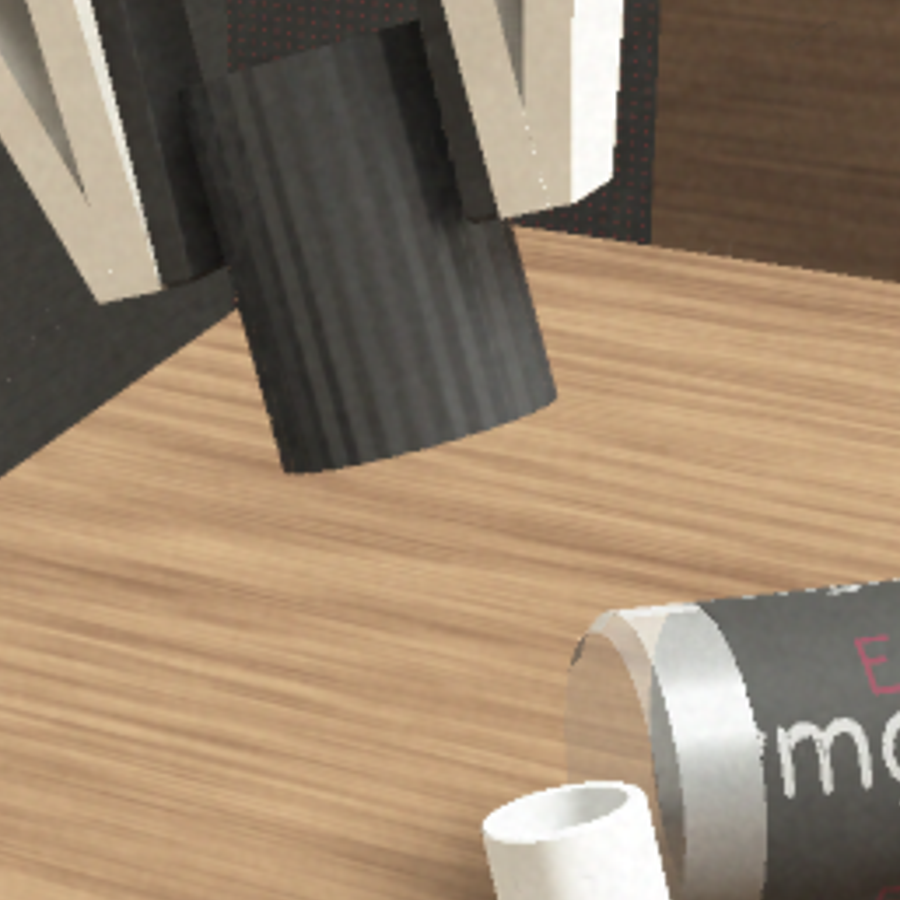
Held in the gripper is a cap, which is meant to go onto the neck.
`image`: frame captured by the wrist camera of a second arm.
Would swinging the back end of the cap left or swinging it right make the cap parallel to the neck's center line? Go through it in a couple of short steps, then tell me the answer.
Leading end at (420,434)
20 mm back along its center line: (339,139)
If it were straight, that would be at (349,137)
The difference has a component of 10.3 px left
At about 15.54 px/mm, that's 10.3 / 15.54 = 0.7 mm
Its back end leans asin(0.7 / 20) = 2° that way, so its leading end points right
Answer: right

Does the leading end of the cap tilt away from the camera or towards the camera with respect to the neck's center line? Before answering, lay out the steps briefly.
If it were straight, the cap would be seen about 81° from end-on
It's seen about 84° from end-on
Its back end leans 84 - 81 = 3° away from the camera, so its leading end points towards the camera
Answer: towards

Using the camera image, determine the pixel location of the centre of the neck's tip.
(562,809)

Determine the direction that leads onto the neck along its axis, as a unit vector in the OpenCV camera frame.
[0.25, 0.95, 0.17]

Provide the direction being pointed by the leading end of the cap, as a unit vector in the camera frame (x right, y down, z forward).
[0.28, 0.95, 0.11]

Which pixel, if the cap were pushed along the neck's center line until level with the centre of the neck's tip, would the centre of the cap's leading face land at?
(510,816)

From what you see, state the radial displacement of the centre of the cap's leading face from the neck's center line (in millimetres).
3.6 mm
